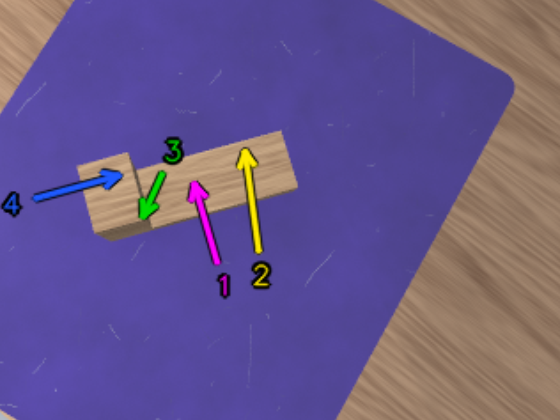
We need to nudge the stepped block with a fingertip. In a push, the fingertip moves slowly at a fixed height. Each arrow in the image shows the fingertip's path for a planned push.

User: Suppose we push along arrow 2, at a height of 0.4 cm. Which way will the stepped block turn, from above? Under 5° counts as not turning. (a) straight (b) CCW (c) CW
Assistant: b

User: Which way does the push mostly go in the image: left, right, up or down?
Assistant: up

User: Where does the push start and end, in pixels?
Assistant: From [258, 251] to [245, 151]
